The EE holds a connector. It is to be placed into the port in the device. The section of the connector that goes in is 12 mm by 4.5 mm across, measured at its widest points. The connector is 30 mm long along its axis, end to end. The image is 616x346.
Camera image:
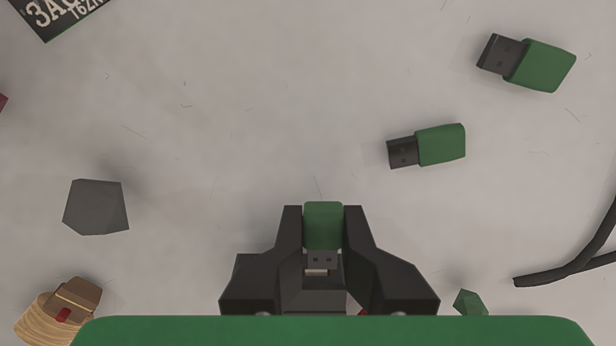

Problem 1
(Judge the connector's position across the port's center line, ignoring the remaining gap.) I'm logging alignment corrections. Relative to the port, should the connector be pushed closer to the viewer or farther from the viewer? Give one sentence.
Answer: It should be pushed farther from the viewer.

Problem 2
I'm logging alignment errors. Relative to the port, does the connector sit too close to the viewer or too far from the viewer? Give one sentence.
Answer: It sits too close to the viewer.

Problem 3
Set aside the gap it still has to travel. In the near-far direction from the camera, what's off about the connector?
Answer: It's too near the camera.

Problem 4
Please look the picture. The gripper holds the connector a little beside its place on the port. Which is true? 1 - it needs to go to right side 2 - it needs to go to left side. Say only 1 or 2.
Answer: 2
